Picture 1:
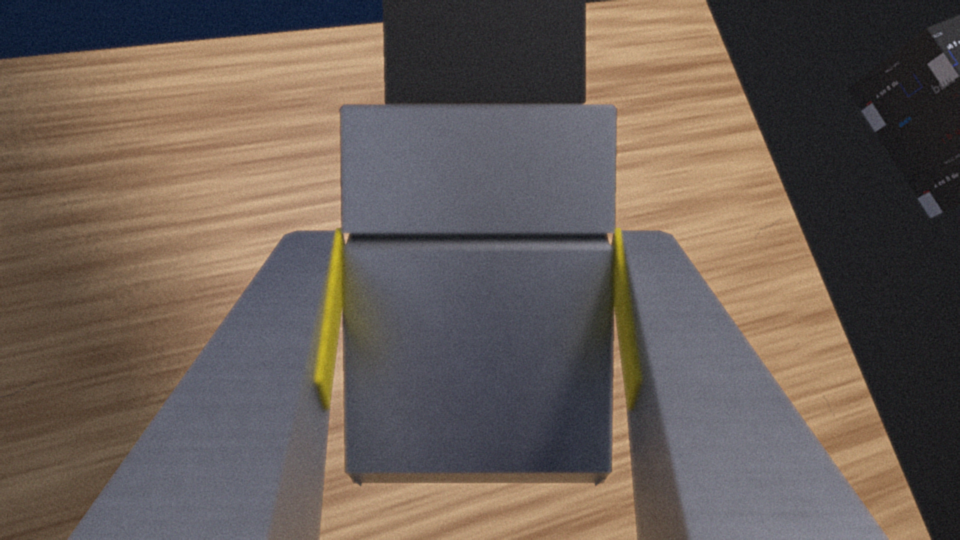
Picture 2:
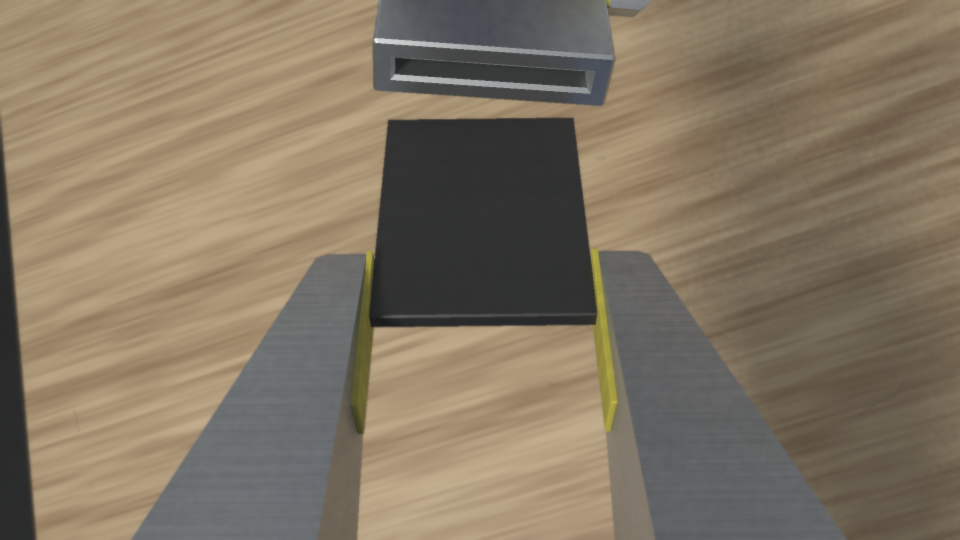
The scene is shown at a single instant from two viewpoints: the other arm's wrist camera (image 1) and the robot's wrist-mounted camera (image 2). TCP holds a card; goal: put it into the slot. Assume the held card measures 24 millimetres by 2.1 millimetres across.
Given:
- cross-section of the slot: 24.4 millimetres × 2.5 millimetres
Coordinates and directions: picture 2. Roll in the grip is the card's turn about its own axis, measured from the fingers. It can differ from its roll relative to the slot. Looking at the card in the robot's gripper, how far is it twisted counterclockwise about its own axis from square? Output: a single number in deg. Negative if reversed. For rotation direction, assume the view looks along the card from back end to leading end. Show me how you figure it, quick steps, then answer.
Across its leading end, its midline runs from [388, 124] to [572, 122]
Square in the fingers, that would run from [388, 124] to [572, 122]
So it's rolled about 0°
=> 0
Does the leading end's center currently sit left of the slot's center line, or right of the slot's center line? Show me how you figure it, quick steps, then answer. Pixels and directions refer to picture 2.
Leading end at [480, 123], slot at [492, 75]
Gap along the axis ≈ 1.1 mm
Pushed straight in, it lands at [480, 118]
Its miss has a component of 11.7 px left
Scale that way ≈ 7.81 px/mm
Offset = 11.7 / 7.81 = 1.5 mm
=> left
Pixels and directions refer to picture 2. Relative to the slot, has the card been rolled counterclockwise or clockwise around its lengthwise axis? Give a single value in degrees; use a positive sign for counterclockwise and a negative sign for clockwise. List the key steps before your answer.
Across its leading end, its midline runs from [388, 124] to [572, 122]
Matched to the slot, that would run from [388, 118] to [571, 129]
So it's rolled about 5° counterclockwise
=> 5
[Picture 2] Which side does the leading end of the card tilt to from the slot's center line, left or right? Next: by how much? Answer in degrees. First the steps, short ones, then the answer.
Leading end at [480, 123]
30 mm back along its center line: [482, 306]
If it were straight, that would be at [479, 306]
The difference has a component of 3.1 px right
At about 9.33 px/mm, that's 3.1 / 9.33 = 0.3 mm
Its back end leans asin(0.3 / 30) = 1° that way, so its leading end points left
=> left, 1°
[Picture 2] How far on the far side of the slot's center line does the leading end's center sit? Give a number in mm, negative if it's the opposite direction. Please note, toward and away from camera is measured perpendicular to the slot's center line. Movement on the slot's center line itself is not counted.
6.8
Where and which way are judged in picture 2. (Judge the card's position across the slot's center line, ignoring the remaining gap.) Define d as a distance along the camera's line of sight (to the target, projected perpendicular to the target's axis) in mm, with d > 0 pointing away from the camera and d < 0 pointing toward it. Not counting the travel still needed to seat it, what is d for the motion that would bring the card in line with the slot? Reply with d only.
-6.8
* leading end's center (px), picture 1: [485, 104]
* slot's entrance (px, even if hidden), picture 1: [478, 107]
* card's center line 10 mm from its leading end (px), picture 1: [484, 19]
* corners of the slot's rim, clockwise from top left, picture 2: [394, 60], [591, 74], [587, 90], [394, 76]
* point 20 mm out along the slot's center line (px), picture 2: [493, 187]
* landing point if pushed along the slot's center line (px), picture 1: [485, 113]
